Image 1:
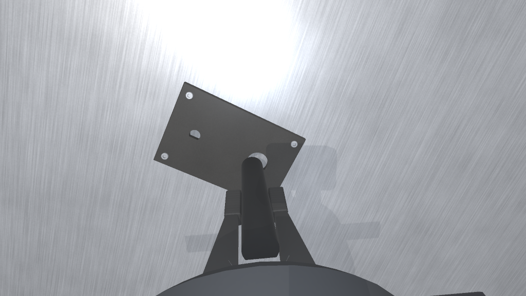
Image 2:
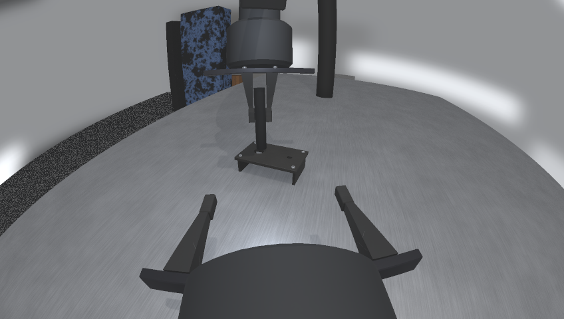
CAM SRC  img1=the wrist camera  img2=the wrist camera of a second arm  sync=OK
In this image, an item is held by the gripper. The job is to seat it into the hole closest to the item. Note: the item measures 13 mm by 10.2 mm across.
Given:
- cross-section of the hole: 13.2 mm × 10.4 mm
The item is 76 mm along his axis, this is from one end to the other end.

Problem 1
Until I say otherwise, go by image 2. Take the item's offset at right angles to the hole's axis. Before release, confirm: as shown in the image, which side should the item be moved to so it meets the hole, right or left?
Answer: Left
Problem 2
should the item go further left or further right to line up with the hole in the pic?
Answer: further left
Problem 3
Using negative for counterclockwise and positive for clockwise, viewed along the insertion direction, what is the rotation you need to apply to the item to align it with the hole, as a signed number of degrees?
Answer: +29°
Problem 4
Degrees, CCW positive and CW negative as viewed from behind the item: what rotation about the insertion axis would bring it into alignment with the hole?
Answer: -29°
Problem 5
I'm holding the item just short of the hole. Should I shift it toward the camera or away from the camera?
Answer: I should shift it toward the camera.
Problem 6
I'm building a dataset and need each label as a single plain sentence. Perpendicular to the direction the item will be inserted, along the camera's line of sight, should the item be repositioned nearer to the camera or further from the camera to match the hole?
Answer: It should be repositioned nearer to the camera.
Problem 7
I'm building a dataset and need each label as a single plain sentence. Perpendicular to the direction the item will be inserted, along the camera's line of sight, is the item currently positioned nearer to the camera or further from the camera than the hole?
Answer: It is positioned further from the camera.
